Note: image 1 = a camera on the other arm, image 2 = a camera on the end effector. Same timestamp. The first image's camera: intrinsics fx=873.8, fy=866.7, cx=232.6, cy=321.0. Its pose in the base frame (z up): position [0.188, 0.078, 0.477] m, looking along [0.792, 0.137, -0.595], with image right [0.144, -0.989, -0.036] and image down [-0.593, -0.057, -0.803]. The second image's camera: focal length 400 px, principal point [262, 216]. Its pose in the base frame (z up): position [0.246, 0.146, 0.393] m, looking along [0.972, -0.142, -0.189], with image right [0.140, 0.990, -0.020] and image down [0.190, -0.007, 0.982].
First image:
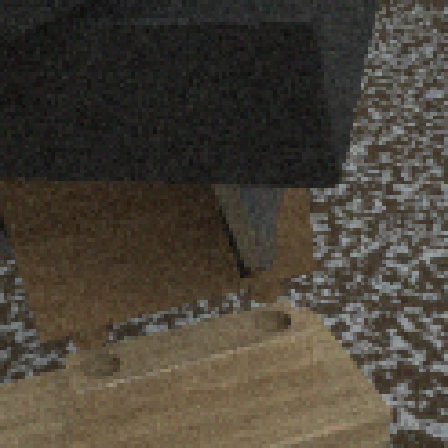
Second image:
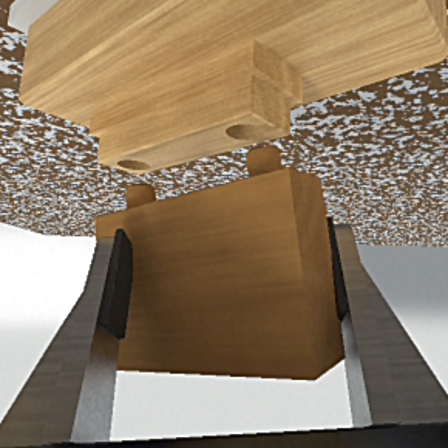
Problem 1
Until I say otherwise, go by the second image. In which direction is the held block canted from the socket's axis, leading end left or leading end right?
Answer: left
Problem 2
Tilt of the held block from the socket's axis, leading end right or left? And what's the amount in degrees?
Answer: left, 8°
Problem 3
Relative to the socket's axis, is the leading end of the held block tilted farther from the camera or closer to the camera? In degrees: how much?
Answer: closer, 2°
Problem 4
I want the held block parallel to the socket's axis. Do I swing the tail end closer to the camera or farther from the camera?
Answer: closer
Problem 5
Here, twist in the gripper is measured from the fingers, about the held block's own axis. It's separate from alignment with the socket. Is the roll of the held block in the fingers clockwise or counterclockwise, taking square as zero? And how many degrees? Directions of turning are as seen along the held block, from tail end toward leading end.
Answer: counterclockwise, 32°
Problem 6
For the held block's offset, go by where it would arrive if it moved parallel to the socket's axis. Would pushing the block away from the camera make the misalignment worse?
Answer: Yes
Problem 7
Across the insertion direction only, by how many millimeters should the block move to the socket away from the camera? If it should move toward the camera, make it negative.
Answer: -2.3 mm
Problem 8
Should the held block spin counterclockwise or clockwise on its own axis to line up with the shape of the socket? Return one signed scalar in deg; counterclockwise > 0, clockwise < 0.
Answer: 5
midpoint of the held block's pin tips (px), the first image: [180, 319]
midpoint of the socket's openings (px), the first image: [189, 342]
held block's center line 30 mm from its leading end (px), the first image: [154, 193]
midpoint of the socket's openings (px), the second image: [183, 150]
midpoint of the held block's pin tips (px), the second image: [195, 170]
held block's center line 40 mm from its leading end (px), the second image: [211, 335]
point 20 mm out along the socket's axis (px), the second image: [178, 232]
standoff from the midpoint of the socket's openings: 3.9 mm
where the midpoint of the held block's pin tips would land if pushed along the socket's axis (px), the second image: [195, 155]
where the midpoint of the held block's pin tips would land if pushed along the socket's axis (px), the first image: [181, 333]
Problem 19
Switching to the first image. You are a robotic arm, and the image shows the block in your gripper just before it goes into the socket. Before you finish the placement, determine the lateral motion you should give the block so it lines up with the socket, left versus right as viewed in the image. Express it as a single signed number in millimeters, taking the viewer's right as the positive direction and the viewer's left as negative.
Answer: +1.4 mm
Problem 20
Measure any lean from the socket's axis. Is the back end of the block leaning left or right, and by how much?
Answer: Left, 6°
